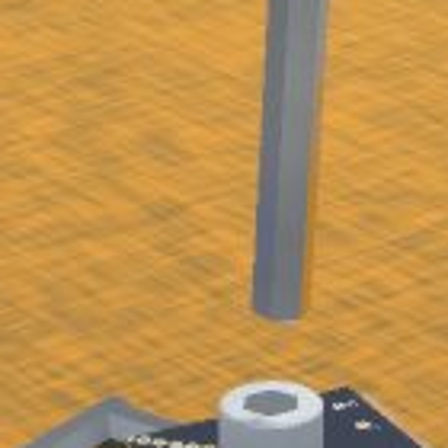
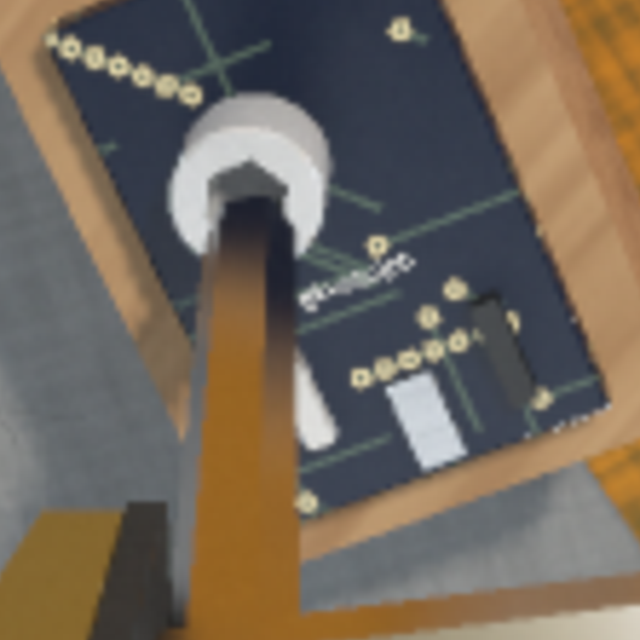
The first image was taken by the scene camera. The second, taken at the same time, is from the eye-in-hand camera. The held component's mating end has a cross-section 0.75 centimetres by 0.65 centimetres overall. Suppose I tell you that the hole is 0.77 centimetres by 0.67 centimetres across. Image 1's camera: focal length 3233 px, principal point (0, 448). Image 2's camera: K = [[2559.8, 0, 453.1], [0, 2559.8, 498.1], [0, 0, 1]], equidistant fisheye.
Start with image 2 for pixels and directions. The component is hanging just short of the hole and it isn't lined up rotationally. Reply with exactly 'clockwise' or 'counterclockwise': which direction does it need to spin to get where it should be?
counterclockwise
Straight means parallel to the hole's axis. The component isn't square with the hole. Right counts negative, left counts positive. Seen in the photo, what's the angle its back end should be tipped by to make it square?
4°
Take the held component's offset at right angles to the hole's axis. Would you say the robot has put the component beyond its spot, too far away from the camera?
No
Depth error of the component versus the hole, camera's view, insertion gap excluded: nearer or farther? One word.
nearer
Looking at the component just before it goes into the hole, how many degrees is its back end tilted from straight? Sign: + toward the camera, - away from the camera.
+2°
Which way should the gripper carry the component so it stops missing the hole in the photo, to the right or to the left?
It should carry it to the left.
